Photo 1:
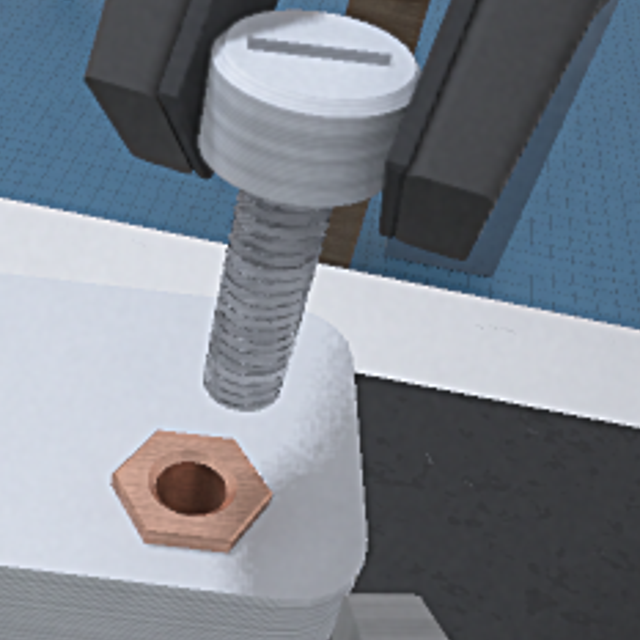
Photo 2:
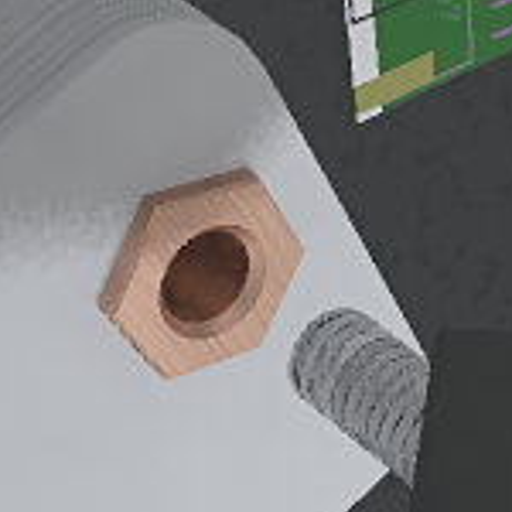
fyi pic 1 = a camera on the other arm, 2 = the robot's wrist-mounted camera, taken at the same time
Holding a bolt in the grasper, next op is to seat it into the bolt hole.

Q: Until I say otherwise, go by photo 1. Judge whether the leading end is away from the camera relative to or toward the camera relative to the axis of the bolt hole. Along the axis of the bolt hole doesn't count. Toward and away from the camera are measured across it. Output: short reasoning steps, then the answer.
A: Photo 1: leading end at [241, 386], bolt hole at [192, 482]
Photo 2: leading end at [328, 352], bolt hole at [214, 283]
Let g be the gap along the axis, d the offset away from photo 1's camera, and s the offset to the right in photo 1
s ≈ 3.8 mm
In photo 1 it looks 12.7 mm out along the axis: 0.68 g + 0.74 d - 0.02 s = 12.7
In photo 2 it looks 11.5 mm out along the axis: 0.72 g - 0.2 d - 0.67 s = 11.5
Solving: g = 19.4 mm, d = -0.5 mm
Final answer: Toward
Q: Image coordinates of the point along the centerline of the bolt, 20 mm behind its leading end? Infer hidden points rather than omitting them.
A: [274, 244]
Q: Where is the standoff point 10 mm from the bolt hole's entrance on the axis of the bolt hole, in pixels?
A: [201, 431]
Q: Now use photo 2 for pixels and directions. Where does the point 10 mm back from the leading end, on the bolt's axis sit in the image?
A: [397, 406]
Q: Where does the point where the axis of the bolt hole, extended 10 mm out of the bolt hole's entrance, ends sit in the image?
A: [274, 332]
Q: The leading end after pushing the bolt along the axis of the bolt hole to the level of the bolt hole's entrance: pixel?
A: [204, 253]
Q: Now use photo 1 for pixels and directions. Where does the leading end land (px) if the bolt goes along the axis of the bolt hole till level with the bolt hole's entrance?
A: [218, 490]
